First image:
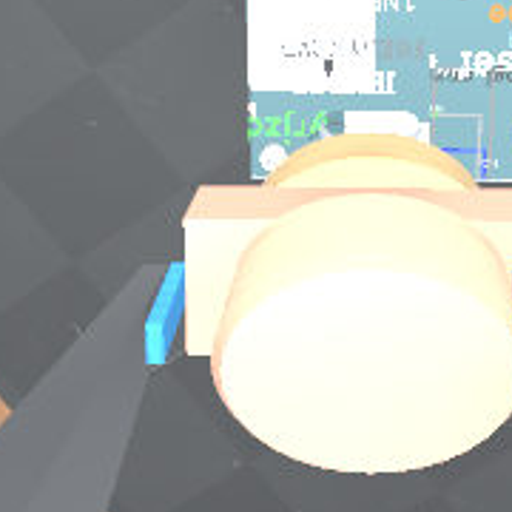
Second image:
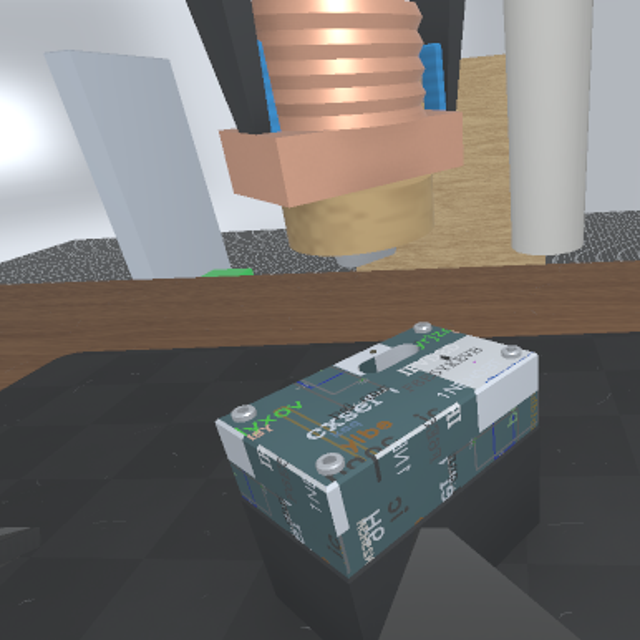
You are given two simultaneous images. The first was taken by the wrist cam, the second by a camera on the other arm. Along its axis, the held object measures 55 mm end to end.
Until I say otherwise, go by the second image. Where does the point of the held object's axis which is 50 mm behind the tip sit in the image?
(341, 33)

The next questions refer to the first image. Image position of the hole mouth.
(370, 130)

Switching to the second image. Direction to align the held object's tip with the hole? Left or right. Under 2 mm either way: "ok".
ok

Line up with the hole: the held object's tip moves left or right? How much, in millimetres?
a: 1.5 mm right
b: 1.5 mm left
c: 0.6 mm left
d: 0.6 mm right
a

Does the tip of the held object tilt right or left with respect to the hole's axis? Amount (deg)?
Left, 2.4 deg

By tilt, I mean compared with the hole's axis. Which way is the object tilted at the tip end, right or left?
Left

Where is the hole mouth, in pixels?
(389, 357)

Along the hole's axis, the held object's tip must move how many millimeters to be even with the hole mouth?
29.9 mm

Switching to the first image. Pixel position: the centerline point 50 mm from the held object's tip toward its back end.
(371, 350)

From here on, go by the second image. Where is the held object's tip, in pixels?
(367, 257)

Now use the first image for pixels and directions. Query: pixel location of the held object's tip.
(369, 204)

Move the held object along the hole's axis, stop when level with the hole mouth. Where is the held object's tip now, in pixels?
(371, 139)

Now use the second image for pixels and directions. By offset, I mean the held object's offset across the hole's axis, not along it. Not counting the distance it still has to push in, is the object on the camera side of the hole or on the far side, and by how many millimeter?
On the far side, 1.5 mm.

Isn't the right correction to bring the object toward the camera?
Yes

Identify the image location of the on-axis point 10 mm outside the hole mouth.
(384, 326)

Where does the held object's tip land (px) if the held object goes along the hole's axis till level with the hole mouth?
(384, 356)

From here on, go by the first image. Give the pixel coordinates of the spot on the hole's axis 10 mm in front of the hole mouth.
(369, 149)

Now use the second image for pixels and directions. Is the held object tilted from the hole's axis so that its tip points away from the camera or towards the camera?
Away

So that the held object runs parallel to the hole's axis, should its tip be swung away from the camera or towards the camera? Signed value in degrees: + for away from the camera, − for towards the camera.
-4.7

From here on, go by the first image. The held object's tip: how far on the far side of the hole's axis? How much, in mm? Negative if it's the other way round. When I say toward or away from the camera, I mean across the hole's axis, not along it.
2.1
